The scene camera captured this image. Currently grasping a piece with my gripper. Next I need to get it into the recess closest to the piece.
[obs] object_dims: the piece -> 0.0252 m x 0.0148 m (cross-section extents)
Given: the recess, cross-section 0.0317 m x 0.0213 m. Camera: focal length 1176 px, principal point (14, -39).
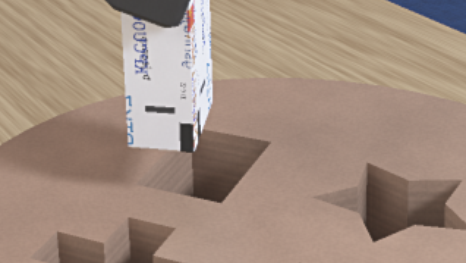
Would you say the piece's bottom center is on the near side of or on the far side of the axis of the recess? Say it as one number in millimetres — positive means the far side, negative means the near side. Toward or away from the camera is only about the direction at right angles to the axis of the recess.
-5

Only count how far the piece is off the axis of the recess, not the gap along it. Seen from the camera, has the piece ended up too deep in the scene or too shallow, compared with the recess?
Too shallow

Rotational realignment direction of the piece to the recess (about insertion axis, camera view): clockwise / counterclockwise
clockwise

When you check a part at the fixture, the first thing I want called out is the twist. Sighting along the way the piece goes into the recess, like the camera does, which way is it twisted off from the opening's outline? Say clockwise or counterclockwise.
counterclockwise
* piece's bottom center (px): (172, 126)
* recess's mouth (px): (205, 162)
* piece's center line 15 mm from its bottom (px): (169, 66)
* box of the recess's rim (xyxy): [135, 127, 271, 203]
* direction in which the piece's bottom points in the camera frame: [0.08, 0.94, 0.33]
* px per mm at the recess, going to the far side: 2.0
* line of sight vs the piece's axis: 63°
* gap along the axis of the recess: 12 mm
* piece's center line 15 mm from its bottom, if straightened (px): (169, 66)
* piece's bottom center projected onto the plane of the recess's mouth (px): (174, 173)
